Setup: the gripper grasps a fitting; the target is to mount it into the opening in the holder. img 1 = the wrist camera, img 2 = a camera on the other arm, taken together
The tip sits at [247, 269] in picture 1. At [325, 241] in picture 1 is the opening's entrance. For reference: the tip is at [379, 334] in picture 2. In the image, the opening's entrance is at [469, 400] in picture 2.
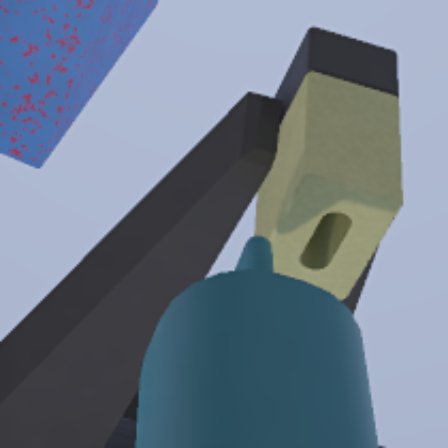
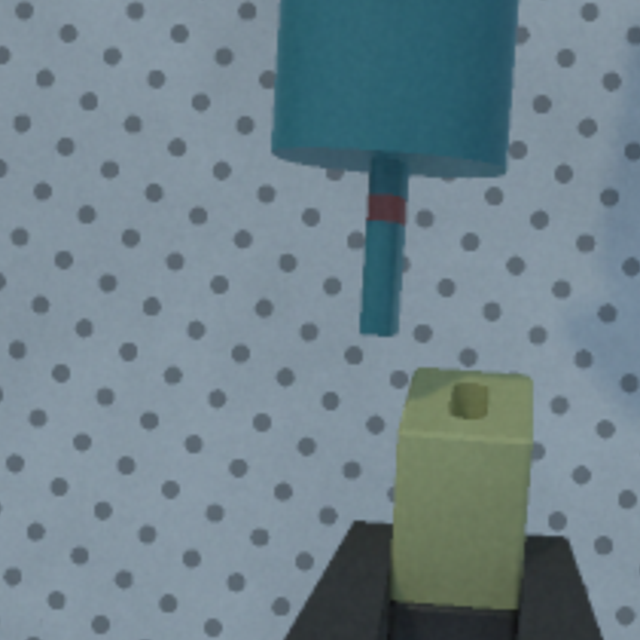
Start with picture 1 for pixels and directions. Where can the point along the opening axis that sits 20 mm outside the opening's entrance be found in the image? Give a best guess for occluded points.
[322, 405]

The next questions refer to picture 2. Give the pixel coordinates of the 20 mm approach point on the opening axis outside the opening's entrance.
[484, 175]

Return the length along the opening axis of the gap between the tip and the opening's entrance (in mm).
6

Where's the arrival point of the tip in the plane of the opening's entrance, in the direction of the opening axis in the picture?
[376, 396]

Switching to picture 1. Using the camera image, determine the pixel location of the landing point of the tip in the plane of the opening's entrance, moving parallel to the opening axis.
[251, 226]

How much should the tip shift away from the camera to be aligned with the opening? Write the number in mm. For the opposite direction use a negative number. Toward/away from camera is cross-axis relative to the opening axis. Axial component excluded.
2

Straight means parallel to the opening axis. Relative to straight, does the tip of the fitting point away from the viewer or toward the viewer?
away

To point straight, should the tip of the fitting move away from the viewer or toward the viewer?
toward
